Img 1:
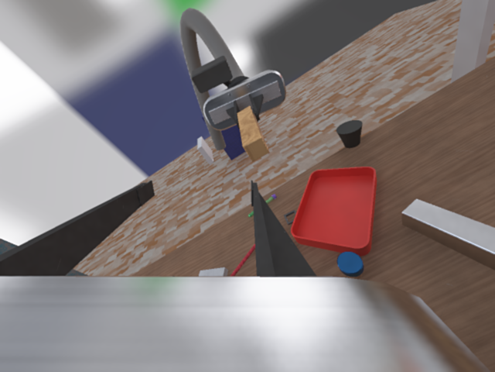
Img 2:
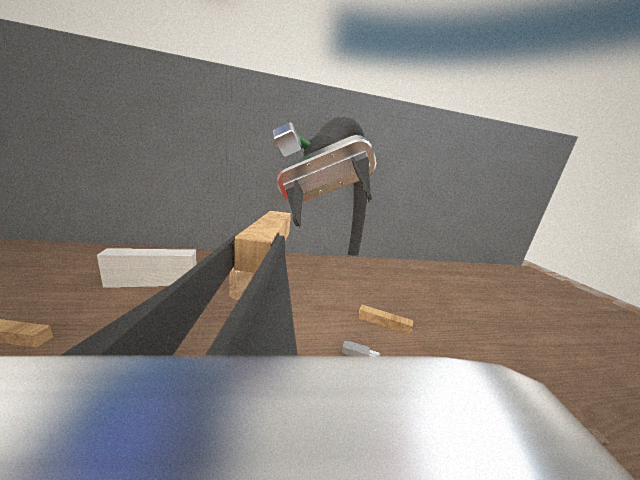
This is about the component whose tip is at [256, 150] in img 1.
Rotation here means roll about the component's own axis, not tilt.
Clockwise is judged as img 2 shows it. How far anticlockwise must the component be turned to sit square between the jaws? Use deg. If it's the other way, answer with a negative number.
7.3
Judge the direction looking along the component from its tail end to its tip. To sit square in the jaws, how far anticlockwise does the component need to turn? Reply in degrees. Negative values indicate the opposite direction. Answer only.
7.3
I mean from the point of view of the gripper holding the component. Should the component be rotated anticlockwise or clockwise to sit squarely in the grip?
Anticlockwise
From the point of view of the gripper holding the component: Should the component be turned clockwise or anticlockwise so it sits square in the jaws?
Anticlockwise
